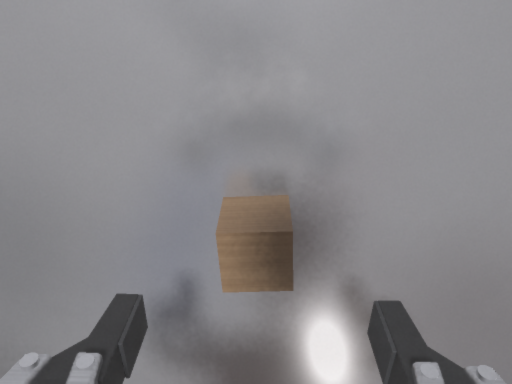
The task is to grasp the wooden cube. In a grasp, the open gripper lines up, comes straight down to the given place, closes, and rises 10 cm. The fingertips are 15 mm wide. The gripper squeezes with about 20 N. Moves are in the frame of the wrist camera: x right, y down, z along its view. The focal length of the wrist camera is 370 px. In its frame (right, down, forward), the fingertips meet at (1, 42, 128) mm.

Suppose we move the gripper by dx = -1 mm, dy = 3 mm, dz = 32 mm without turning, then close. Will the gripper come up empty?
Yes.

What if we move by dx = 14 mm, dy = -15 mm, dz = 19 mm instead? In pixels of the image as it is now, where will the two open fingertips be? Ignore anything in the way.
(193, 258) and (389, 263)

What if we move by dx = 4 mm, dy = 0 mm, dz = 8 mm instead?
(163, 303) and (374, 309)

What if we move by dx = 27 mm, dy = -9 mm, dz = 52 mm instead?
(233, 258) and (393, 262)

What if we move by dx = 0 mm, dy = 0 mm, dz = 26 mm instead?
(164, 290) and (350, 295)
